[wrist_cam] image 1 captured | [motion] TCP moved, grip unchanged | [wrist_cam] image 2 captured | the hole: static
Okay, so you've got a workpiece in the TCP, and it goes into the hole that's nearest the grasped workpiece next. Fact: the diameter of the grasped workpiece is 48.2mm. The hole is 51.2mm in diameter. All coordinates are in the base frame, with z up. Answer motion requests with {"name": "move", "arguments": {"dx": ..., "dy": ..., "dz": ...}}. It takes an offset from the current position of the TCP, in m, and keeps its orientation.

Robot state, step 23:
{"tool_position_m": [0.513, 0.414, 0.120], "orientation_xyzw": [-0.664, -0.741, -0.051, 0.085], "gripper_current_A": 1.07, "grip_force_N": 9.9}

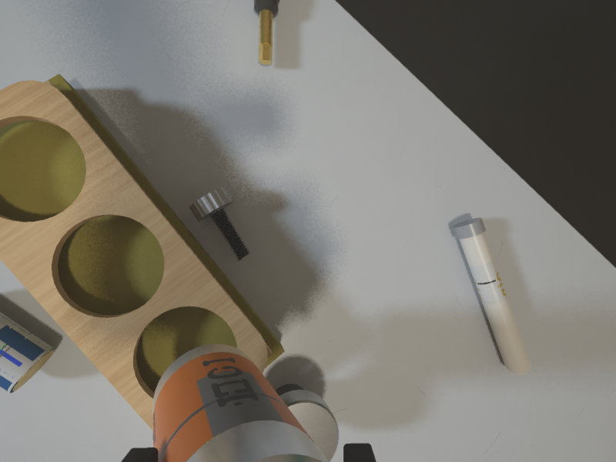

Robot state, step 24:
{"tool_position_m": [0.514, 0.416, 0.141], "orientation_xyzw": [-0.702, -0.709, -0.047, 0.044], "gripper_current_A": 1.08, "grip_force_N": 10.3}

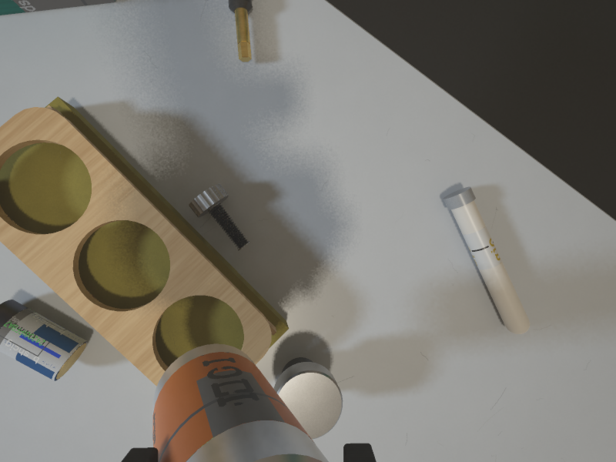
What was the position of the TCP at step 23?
[0.513, 0.414, 0.120]
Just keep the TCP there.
{"name": "move", "arguments": {"dx": 0.000, "dy": 0.000, "dz": 0.000}}
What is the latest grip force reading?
10.3 N
